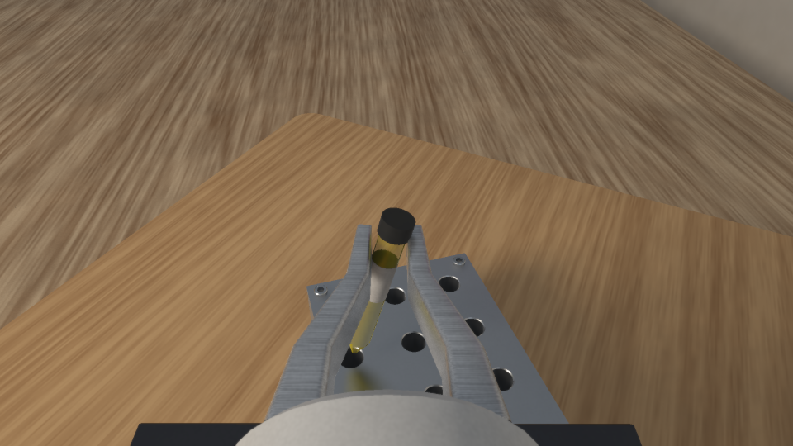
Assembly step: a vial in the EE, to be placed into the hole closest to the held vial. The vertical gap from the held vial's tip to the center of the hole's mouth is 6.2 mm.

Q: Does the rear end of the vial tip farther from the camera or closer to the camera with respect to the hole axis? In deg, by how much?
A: 0 deg
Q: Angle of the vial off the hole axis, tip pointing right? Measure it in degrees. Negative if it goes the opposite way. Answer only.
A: -14
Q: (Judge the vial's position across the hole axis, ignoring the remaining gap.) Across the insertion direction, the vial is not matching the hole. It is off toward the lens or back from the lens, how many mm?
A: Toward the lens, 2 mm.
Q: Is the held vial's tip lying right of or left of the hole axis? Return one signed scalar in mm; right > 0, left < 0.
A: 1
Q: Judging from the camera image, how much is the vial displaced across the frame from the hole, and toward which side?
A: 1 mm toward the right
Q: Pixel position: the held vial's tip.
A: [354, 351]
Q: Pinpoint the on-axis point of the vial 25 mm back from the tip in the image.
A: [369, 306]
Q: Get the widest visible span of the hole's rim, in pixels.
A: 24
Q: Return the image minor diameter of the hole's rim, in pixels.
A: 20
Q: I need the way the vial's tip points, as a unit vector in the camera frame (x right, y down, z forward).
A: [-0.26, 0.77, 0.59]
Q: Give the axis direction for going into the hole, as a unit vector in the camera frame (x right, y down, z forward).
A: [-0.01, 0.77, 0.63]
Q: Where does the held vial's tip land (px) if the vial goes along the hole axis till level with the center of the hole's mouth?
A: [355, 360]
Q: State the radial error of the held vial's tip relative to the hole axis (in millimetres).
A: 2
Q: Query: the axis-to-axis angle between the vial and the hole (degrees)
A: 14
